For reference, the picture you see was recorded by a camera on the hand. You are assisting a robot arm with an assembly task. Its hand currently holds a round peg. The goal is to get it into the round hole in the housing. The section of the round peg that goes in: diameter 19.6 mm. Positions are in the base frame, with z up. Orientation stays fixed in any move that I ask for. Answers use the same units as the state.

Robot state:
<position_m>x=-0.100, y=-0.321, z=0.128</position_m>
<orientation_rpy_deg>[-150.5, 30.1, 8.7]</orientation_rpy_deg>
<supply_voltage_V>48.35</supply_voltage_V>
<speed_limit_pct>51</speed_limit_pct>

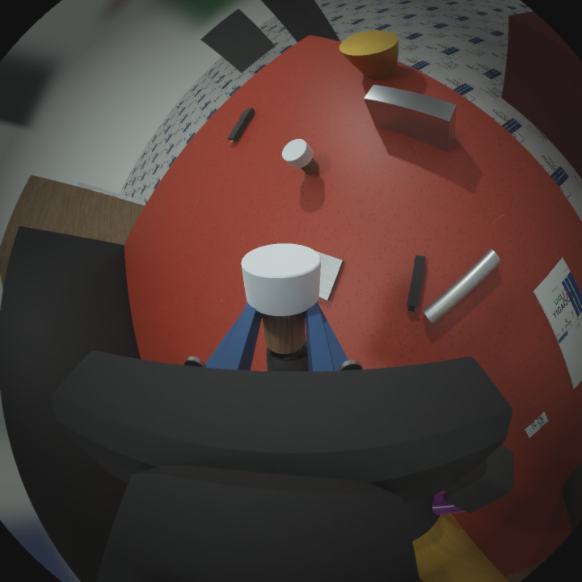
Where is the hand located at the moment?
x=-0.100, y=-0.321, z=0.128
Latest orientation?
[-150.5, 30.1, 8.7]
